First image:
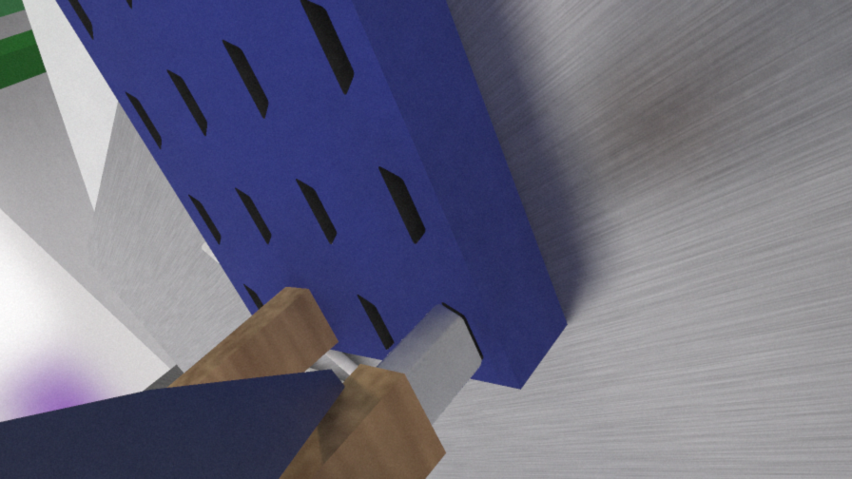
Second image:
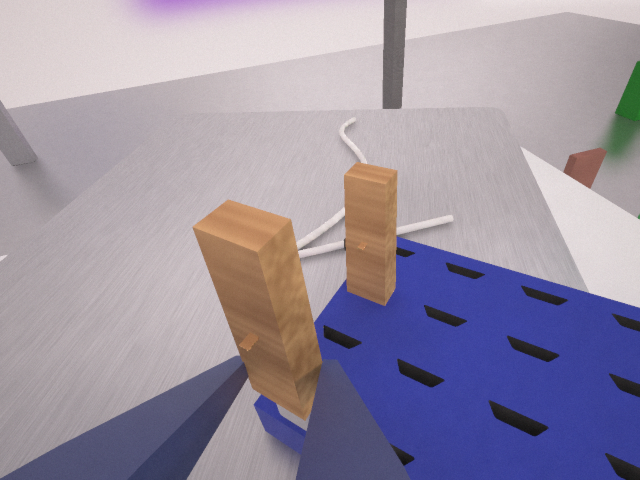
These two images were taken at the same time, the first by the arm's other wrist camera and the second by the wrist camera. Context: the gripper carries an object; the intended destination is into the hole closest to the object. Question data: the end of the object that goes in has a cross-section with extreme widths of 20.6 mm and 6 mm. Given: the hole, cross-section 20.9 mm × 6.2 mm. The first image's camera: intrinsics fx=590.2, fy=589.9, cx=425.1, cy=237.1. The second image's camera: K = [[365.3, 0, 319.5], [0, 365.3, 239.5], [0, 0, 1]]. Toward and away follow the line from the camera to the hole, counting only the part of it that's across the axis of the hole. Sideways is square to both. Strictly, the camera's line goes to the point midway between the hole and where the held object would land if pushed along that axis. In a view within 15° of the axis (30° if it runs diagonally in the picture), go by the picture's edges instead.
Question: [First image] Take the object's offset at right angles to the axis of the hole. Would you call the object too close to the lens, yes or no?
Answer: Yes
